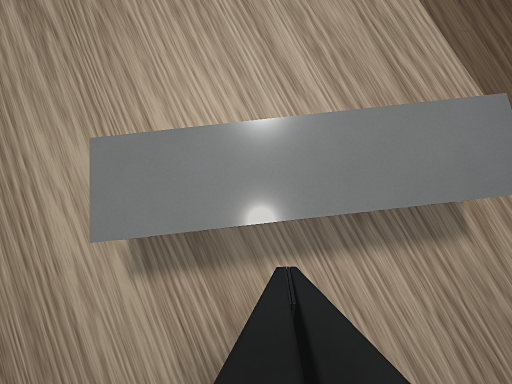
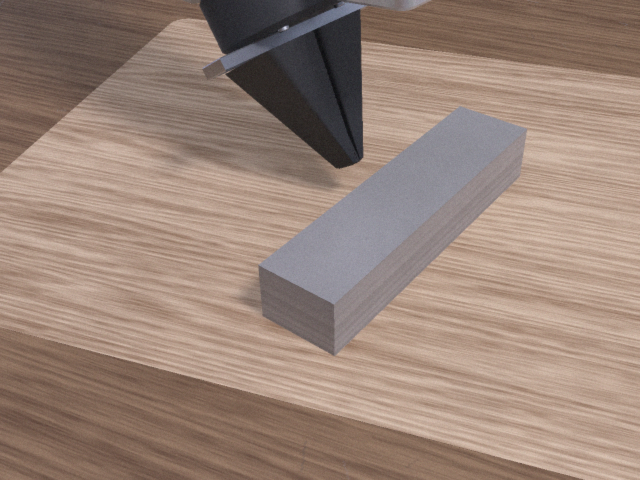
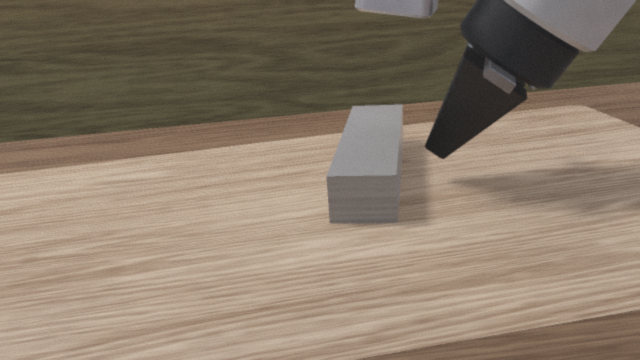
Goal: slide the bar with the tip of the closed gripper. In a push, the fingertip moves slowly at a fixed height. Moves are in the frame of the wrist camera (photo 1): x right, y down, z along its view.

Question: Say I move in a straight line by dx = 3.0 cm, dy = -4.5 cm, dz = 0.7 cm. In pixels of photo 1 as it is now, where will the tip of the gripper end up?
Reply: (359, 157)

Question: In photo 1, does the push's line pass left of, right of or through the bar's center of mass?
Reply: Right of it

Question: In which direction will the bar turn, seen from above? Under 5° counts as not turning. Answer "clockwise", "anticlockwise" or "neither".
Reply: anticlockwise
